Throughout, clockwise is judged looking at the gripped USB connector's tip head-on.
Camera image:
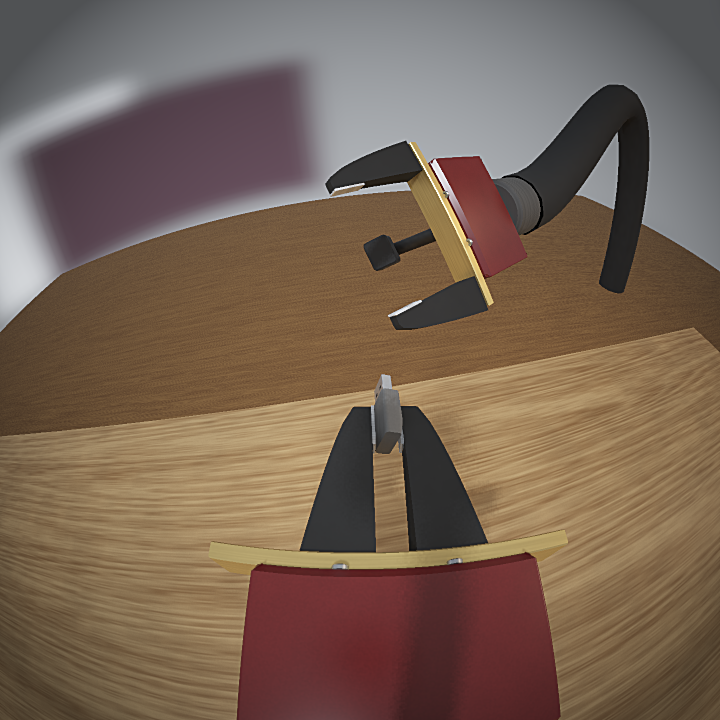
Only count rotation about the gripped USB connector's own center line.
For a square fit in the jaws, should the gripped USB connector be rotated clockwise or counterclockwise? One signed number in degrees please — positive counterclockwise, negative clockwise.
-15
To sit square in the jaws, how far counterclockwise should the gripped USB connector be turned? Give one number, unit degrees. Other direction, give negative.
-15
